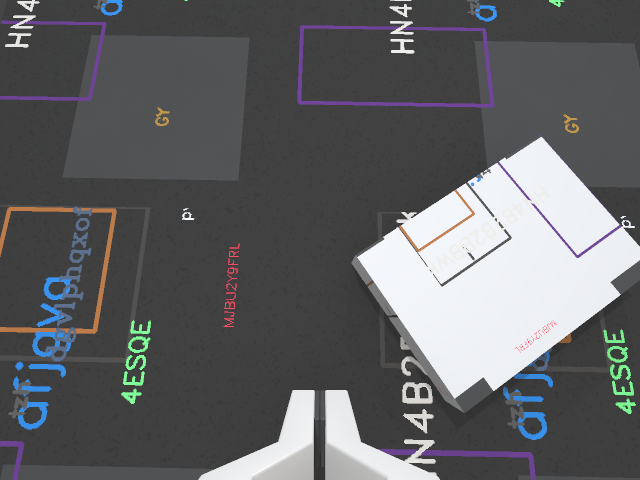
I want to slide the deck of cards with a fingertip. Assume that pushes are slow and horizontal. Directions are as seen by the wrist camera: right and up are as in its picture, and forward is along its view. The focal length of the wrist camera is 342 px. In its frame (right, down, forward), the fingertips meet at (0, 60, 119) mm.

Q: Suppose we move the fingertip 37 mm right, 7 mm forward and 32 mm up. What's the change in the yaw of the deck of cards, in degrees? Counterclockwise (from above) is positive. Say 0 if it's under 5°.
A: 0

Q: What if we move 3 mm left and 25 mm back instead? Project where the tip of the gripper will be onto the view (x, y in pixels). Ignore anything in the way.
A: (307, 458)
